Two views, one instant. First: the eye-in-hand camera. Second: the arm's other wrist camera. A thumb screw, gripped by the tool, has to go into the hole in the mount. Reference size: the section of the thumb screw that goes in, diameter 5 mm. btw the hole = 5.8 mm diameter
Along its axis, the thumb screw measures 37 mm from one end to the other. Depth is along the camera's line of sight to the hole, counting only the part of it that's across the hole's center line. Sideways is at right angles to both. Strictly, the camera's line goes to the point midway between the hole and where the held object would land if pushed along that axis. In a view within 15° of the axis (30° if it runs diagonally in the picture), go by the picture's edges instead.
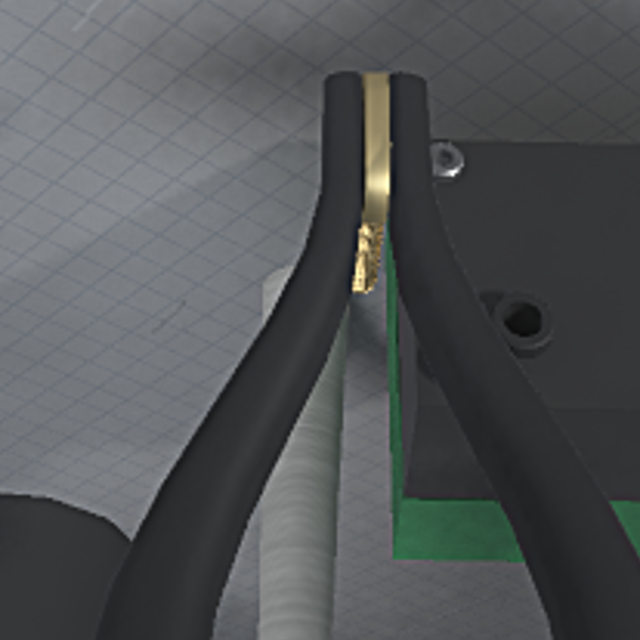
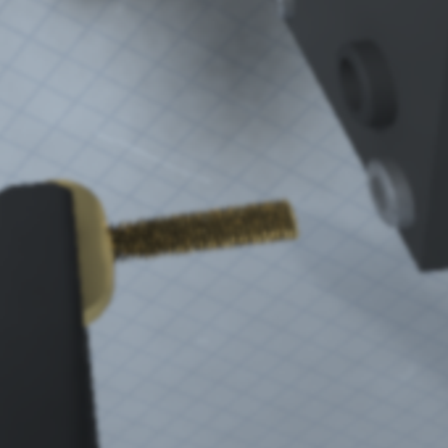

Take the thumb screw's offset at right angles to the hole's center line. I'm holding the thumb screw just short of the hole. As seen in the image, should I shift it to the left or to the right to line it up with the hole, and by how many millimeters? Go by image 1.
To the right, 23.4 mm

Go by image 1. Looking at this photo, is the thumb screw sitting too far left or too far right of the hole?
It's sitting too far left.

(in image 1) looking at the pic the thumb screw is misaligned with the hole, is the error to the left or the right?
to the left

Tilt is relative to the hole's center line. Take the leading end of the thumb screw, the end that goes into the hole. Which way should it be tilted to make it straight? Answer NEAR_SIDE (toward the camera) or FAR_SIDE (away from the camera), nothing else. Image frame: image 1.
NEAR_SIDE

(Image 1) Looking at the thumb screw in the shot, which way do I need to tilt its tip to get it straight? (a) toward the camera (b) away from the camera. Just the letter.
a

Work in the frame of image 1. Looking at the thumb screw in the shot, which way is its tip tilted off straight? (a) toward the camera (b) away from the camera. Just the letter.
b
